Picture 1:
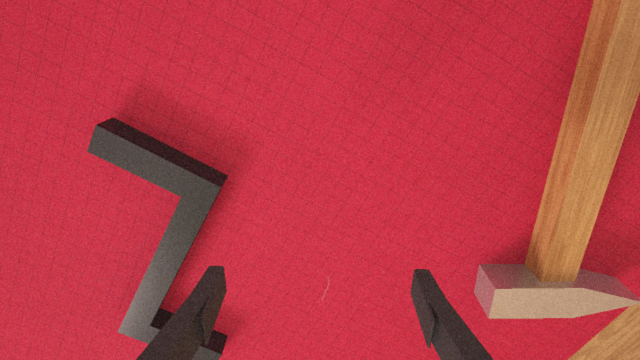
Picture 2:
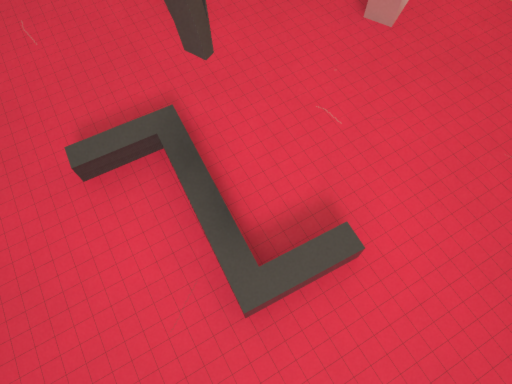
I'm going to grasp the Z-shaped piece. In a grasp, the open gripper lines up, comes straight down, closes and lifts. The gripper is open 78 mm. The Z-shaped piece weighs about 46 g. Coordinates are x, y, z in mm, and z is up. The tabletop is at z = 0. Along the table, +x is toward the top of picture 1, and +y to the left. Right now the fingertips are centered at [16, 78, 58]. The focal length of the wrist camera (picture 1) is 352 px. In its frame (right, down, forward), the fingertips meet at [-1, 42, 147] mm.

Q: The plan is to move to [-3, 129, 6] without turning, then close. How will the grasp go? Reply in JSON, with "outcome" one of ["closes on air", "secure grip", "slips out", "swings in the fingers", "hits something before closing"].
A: {"outcome": "hits something before closing"}

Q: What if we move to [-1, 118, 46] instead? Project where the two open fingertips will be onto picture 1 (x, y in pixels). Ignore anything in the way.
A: [152, 289] and [317, 292]

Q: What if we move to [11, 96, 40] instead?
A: [200, 260] and [365, 263]
